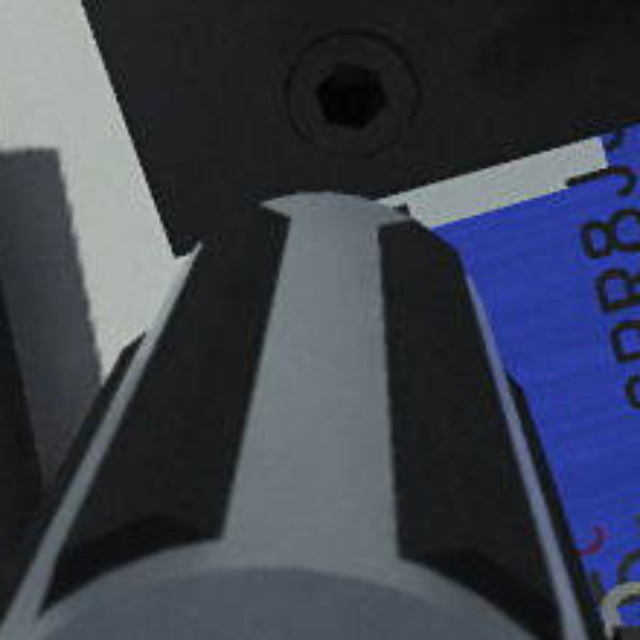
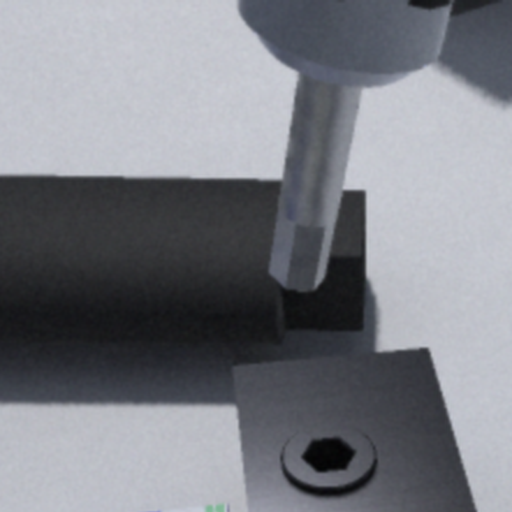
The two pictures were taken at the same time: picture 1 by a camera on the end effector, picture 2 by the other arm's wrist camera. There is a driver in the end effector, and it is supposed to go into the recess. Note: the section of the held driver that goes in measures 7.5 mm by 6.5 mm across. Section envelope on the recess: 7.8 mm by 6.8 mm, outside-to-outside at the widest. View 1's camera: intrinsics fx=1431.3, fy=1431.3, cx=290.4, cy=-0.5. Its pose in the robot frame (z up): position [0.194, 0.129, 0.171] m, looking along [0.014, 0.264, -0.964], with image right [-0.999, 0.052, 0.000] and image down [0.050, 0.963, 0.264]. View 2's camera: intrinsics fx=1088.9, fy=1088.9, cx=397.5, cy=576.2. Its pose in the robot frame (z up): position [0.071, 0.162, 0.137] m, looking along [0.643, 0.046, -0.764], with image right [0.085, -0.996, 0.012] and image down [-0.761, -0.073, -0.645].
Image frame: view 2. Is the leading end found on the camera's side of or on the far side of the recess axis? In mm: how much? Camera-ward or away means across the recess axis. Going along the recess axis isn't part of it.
far side, 4 mm

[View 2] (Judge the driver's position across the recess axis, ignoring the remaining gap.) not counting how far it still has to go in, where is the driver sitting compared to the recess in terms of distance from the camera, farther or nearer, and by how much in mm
farther, 4 mm

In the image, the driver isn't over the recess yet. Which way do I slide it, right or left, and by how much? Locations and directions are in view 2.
Right, 3 mm

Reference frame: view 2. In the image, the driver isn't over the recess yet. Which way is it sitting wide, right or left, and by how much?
Left, 3 mm

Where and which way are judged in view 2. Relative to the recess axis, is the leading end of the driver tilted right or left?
left
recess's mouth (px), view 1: (351, 98)
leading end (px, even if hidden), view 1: (331, 243)
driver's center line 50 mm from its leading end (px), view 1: (314, 456)
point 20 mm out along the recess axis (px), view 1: (360, 167)
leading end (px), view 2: (296, 277)
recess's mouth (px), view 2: (328, 454)
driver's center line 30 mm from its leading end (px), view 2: (335, 51)
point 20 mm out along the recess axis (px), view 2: (323, 347)
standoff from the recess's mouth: 29 mm
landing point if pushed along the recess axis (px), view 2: (307, 438)
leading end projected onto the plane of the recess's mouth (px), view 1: (324, 131)
